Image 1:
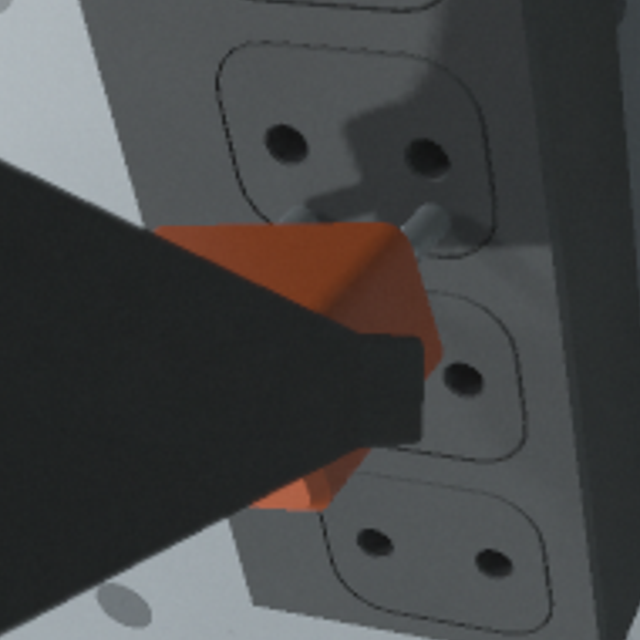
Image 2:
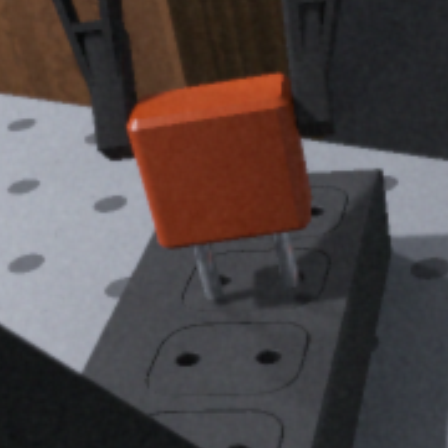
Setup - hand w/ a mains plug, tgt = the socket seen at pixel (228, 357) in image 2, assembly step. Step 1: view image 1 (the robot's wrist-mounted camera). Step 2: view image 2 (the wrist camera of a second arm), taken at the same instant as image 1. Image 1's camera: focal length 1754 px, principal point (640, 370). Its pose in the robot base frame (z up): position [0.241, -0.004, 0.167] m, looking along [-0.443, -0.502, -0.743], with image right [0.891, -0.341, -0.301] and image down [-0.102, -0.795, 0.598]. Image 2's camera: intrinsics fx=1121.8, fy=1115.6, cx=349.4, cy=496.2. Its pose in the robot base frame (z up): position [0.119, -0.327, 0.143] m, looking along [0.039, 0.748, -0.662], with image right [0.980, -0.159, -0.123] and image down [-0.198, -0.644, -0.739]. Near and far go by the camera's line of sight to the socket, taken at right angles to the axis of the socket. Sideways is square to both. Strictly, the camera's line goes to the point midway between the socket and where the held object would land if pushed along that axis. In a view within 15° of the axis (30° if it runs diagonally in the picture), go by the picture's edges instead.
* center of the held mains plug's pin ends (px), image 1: (369, 217)
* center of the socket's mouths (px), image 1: (398, 371)
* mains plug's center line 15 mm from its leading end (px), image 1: (311, 279)
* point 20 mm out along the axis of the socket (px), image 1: (334, 466)
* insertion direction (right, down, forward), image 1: [0.30, -0.60, 0.74]
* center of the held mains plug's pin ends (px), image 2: (253, 291)
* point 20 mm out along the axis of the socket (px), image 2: (210, 281)
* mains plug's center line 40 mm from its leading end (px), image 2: (216, 131)
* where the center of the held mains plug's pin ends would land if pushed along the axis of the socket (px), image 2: (254, 296)
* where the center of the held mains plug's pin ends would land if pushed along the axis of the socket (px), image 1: (374, 211)
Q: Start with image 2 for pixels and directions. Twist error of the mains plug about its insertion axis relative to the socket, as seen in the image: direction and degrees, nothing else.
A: counterclockwise 9.0°
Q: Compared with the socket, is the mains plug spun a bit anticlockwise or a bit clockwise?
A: anticlockwise
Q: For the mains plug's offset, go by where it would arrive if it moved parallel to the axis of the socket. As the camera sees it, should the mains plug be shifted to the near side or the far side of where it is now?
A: the near side
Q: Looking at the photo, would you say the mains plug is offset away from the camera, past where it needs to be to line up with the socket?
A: Yes
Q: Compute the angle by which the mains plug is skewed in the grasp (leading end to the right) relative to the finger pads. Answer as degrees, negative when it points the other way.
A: 1.9
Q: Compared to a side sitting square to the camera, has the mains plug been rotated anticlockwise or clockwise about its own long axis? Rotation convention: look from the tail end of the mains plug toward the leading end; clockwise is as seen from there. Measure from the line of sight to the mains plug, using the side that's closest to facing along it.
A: clockwise
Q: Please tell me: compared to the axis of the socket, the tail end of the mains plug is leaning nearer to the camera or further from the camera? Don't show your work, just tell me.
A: further
